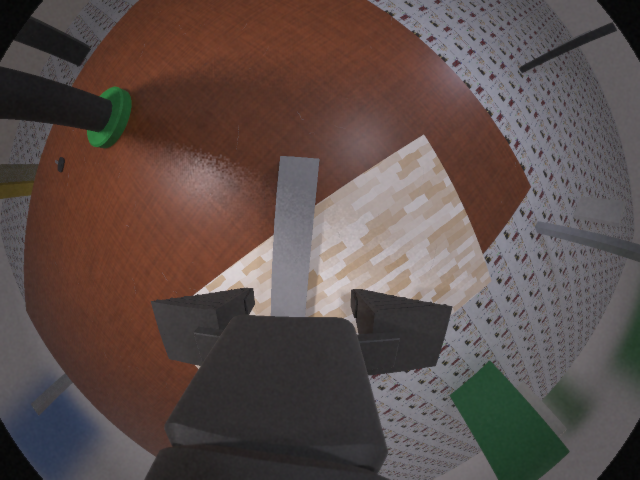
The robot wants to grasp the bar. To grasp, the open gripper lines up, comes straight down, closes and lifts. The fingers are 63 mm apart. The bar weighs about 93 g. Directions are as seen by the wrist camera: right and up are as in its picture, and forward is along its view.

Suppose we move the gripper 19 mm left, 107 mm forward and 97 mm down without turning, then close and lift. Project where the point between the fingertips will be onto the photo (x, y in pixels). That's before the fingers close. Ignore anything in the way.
[294, 351]

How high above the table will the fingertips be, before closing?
6 mm

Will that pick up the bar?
No

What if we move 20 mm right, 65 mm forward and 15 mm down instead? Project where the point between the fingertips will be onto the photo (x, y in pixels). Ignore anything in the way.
[329, 296]

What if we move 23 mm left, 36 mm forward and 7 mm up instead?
[277, 277]
